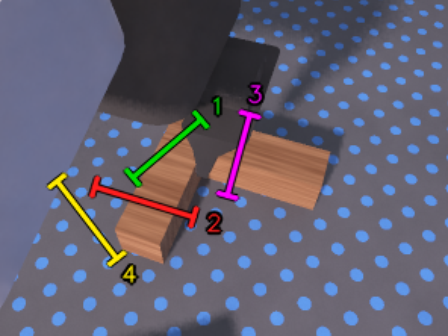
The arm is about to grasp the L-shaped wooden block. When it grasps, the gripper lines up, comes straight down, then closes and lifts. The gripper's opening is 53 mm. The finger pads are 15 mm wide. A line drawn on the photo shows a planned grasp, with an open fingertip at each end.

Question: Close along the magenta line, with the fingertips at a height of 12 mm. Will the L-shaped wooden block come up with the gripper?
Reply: Yes
